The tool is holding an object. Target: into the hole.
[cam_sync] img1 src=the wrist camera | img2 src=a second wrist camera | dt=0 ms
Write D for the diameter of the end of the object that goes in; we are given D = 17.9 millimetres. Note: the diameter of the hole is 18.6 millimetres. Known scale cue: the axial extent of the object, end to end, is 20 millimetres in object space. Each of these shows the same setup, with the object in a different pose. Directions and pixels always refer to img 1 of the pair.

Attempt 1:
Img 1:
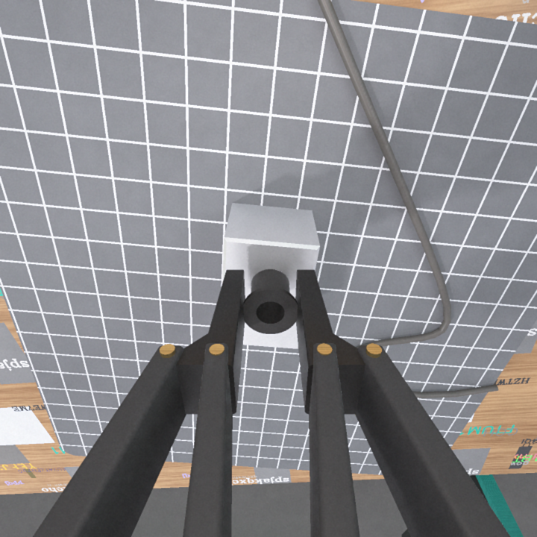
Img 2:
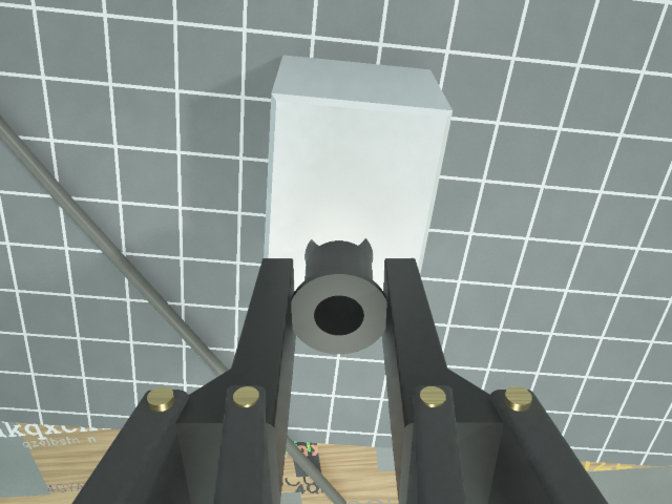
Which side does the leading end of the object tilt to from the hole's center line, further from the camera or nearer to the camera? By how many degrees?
1° further

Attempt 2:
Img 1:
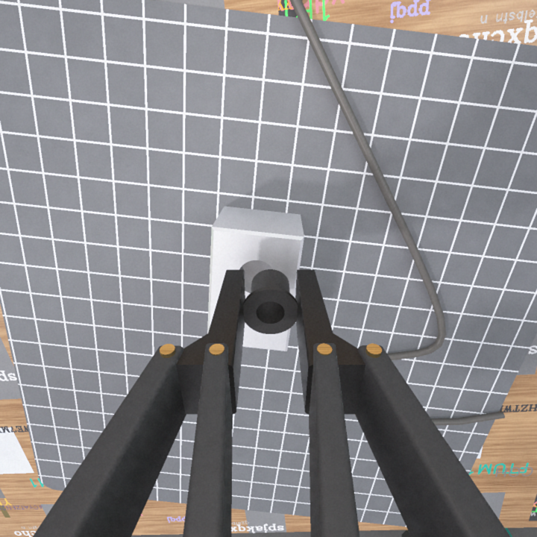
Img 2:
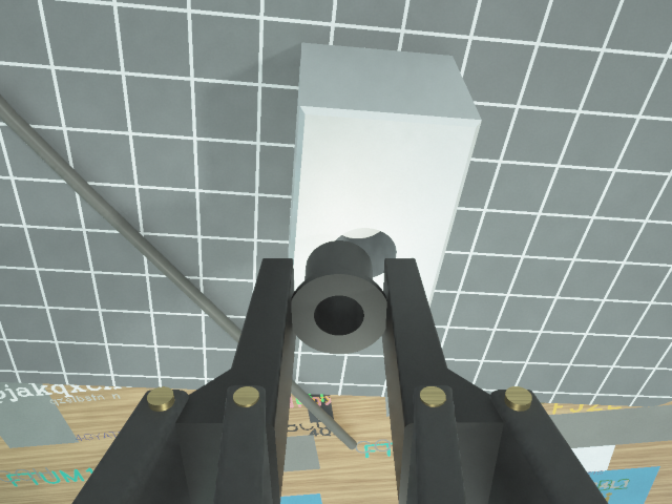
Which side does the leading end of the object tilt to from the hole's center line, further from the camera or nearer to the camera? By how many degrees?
8° nearer

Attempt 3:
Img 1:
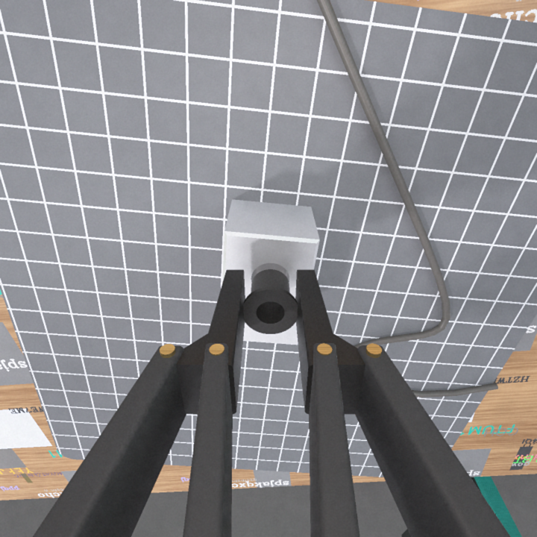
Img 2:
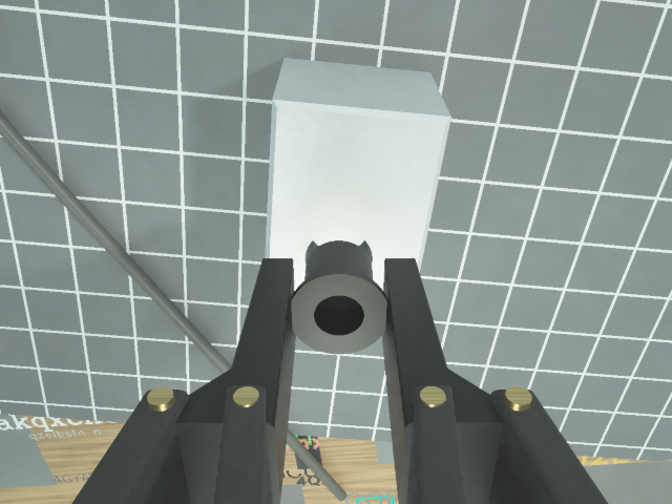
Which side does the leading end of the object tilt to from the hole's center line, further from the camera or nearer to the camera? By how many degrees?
0°

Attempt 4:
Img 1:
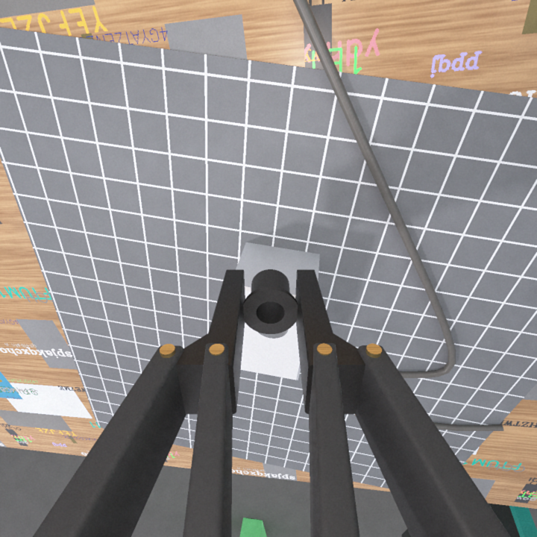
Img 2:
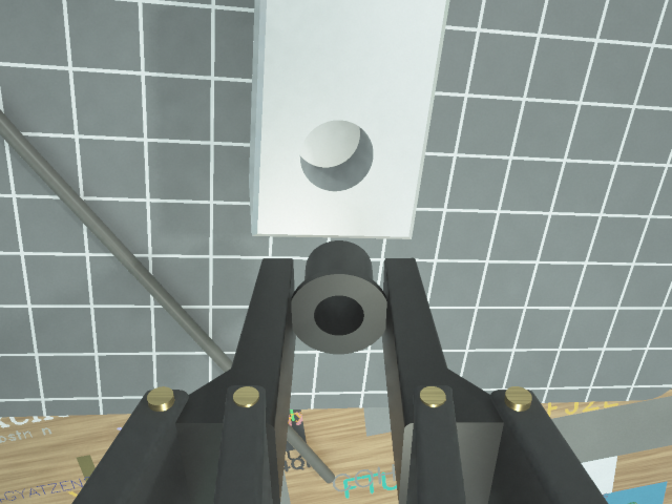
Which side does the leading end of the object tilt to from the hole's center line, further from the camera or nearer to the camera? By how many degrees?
6° further

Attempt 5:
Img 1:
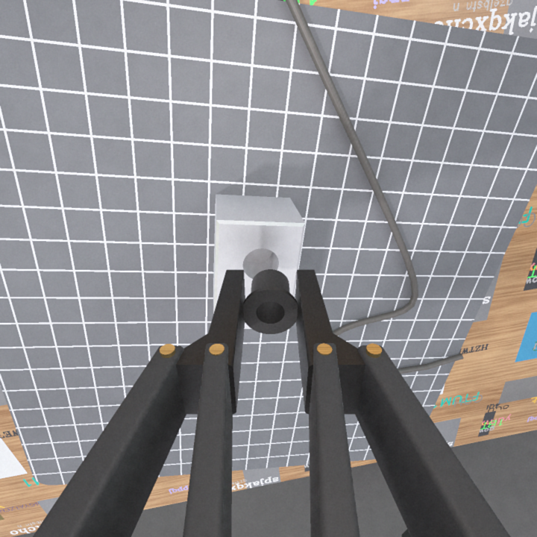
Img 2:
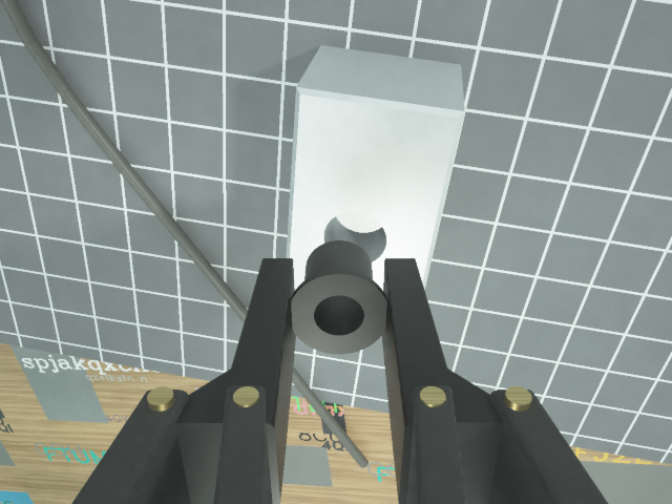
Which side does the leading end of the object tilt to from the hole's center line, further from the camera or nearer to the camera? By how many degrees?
1° nearer
